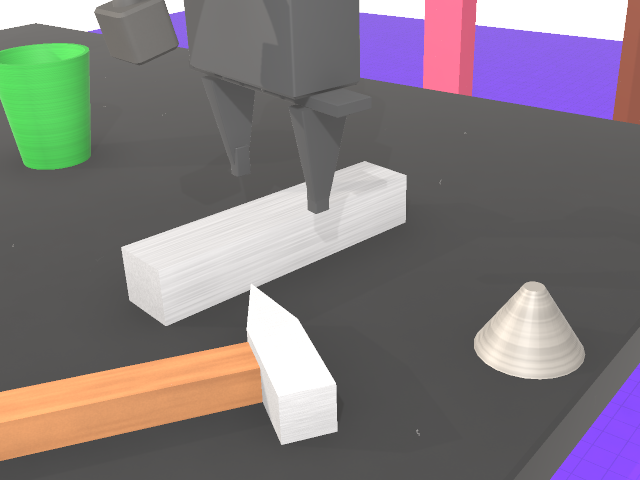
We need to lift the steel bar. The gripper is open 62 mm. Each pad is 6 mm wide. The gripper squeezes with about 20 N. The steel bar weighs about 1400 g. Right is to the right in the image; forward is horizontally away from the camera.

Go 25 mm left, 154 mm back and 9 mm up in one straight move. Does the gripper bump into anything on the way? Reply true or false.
false
